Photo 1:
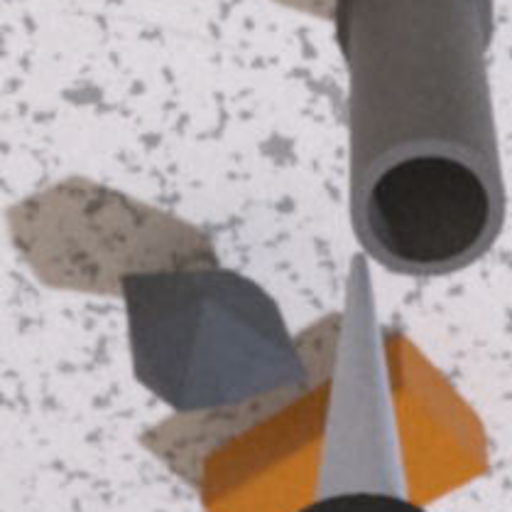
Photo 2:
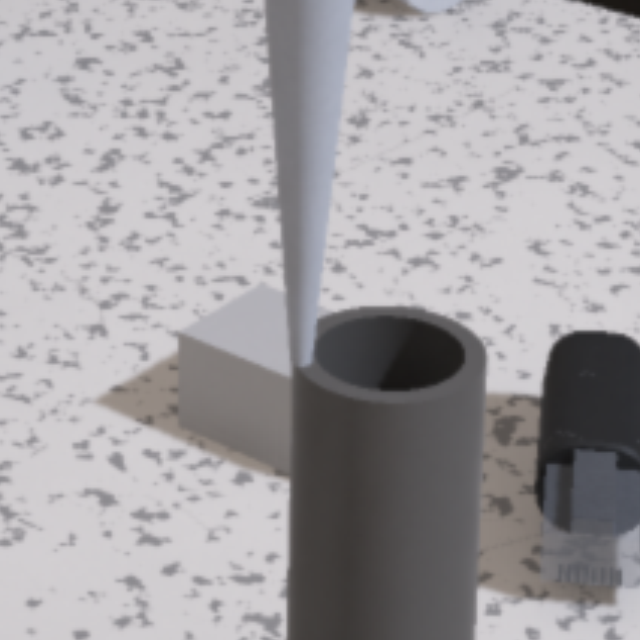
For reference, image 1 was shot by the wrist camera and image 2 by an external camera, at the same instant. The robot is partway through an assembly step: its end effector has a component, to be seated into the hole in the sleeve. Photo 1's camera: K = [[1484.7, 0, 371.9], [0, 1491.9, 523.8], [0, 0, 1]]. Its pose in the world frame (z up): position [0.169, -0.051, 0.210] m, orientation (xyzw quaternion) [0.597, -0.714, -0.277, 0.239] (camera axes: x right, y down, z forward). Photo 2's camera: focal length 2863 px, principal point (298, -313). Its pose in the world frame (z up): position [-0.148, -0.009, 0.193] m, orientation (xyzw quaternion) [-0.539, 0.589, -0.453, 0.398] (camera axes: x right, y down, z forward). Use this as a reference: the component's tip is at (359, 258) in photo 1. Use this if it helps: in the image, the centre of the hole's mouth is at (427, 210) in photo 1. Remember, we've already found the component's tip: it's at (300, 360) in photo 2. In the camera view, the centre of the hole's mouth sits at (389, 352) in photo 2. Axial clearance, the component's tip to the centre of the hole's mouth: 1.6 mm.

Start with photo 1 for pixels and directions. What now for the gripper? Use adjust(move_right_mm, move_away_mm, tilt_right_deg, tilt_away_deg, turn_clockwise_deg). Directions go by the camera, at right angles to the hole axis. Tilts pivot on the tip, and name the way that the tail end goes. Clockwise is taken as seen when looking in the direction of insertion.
adjust(7.9, -4.9, 0, -1, 0)
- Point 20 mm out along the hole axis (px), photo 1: (435, 314)
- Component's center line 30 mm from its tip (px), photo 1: (361, 431)
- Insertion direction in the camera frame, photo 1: [-0.01, -0.68, 0.73]
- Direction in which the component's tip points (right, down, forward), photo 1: [-0.01, -0.69, 0.72]
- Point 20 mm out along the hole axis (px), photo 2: (396, 147)
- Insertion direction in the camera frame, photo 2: [-0.02, 0.96, 0.27]
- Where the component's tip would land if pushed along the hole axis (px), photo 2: (300, 377)
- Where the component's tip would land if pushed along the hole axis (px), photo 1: (359, 251)
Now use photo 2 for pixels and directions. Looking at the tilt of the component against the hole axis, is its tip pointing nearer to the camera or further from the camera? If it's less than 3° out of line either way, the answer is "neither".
neither
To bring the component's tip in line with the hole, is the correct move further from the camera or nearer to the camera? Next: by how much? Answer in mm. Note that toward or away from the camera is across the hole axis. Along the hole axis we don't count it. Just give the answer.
Further, 4.9 mm
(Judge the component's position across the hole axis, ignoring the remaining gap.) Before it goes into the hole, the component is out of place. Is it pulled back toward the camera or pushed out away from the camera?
Pulled back
